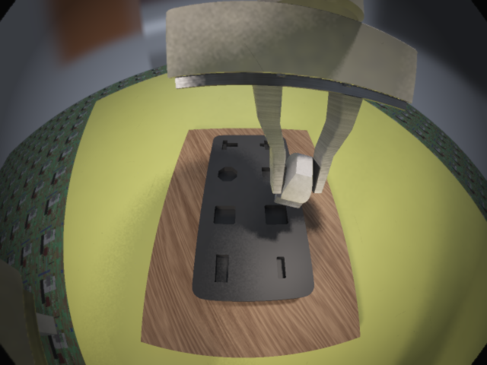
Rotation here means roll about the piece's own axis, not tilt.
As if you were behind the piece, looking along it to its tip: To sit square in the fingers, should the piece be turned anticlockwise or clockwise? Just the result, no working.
Anticlockwise

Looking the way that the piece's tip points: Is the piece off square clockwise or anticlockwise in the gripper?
Clockwise
